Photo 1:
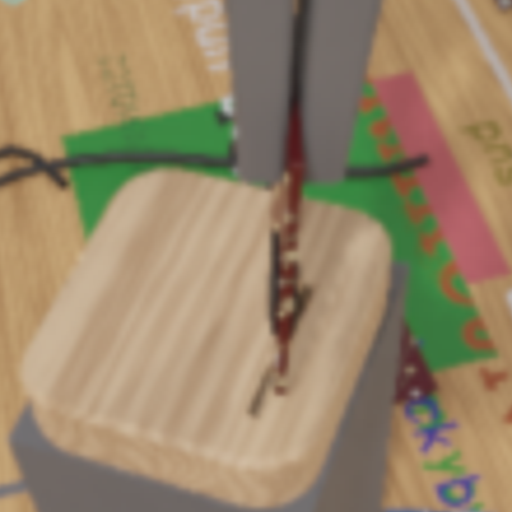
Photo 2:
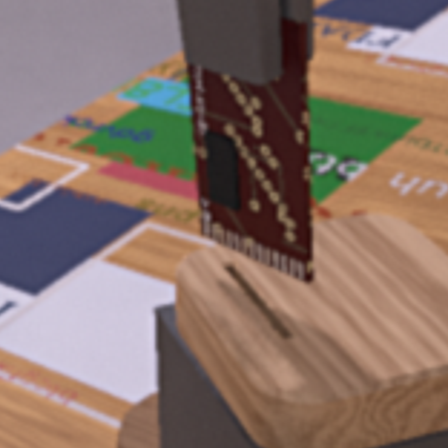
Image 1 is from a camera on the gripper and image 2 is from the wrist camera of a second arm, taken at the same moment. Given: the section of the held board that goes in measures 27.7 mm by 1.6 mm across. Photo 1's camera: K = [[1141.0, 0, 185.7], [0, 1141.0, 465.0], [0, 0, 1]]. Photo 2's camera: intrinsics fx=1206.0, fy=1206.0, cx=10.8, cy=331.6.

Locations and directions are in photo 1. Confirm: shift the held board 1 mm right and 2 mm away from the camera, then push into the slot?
No. Tilt the held board's top 3 deg left, pivoting on its bottom. Turn it 22 deg clockwise, as seen from its top. Then make that move, and push it straight in.
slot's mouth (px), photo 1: (281, 345)
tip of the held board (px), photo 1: (276, 323)
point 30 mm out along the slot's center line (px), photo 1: (277, 218)
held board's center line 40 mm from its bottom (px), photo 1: (288, 134)
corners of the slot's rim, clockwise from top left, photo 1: (303, 281), (314, 284), (257, 414), (245, 411)
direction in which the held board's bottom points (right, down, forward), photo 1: [0.03, 0.50, 0.87]
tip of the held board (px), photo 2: (255, 257)
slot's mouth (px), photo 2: (258, 297)
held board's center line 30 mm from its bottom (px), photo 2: (246, 112)
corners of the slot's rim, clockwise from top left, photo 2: (224, 264), (234, 262), (295, 334), (284, 336)
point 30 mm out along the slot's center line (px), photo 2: (260, 154)
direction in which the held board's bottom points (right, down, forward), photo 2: [0.16, 0.82, 0.55]
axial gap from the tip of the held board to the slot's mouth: 8 mm
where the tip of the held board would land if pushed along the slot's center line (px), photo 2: (254, 293)
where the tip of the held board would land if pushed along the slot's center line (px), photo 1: (277, 353)
